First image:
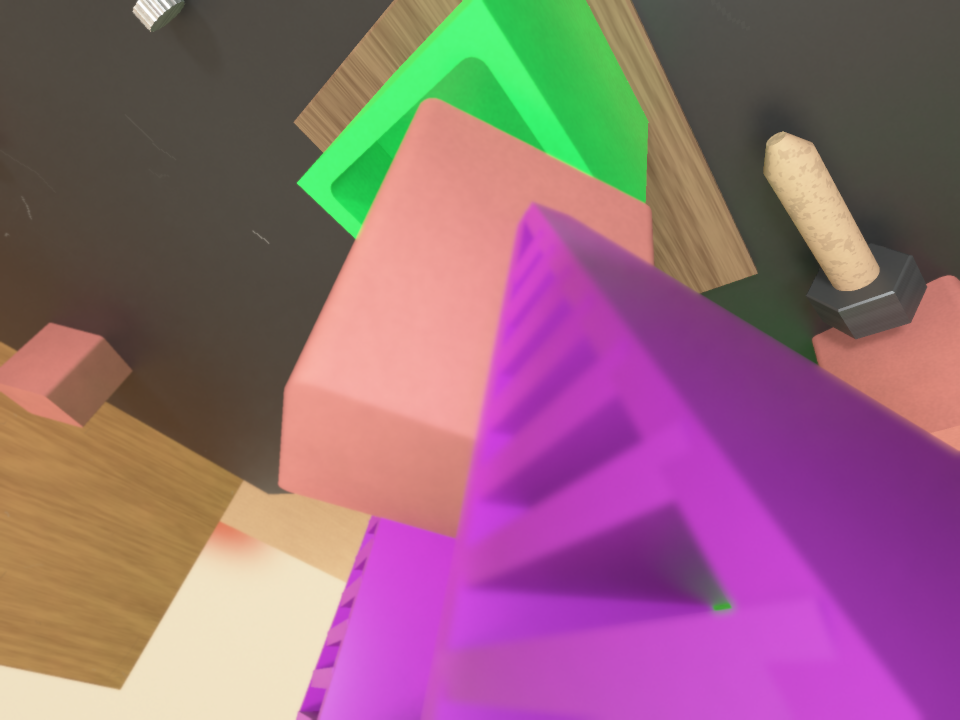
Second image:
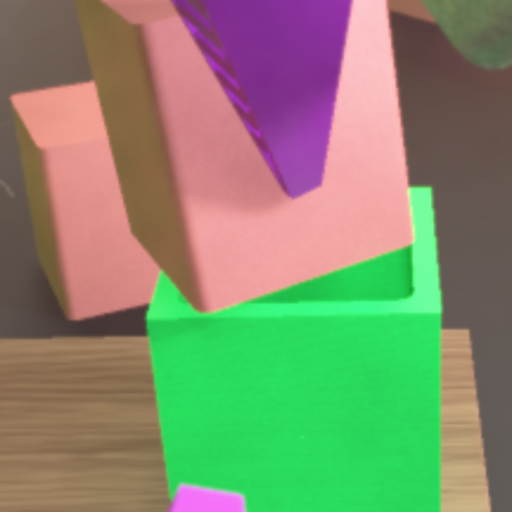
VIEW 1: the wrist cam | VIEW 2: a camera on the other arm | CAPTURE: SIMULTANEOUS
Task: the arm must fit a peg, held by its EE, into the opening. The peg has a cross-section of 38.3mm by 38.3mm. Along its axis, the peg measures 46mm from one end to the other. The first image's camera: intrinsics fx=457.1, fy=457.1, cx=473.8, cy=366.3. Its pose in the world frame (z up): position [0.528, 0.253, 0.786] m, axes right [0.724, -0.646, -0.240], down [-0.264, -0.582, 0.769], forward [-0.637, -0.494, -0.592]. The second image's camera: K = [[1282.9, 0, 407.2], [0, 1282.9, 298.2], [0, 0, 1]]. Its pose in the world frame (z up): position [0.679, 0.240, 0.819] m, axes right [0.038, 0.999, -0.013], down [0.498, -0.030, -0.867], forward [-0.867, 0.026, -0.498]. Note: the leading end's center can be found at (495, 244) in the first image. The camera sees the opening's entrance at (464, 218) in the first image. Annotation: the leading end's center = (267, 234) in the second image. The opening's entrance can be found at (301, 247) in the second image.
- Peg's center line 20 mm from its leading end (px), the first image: (474, 333)
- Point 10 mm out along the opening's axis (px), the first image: (449, 252)
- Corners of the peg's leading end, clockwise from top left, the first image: (423, 91), (659, 210), (538, 337), (371, 270)
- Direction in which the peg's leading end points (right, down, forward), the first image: [0.18, -0.82, 0.54]
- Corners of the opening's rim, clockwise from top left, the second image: (203, 201), (409, 197), (414, 300), (175, 305)
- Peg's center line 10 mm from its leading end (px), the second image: (258, 180)
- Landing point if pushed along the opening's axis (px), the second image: (269, 260)
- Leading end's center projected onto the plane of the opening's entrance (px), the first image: (500, 227)

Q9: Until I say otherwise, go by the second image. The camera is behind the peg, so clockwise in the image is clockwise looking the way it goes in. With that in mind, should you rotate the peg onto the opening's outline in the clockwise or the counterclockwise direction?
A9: Rotate it in the clockwise direction.

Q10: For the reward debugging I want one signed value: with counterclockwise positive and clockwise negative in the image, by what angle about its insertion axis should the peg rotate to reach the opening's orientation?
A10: -27°

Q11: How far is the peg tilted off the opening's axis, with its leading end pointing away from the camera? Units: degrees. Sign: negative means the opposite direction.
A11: -1

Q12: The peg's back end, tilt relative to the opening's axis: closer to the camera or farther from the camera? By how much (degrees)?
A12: 1 deg farther

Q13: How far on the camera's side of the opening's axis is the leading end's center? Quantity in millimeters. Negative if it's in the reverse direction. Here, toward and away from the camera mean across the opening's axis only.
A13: 4.2

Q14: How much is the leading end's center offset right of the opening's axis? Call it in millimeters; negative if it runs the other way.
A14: -5.5

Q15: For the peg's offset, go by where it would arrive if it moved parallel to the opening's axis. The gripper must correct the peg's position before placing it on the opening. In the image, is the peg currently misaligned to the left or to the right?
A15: To the left
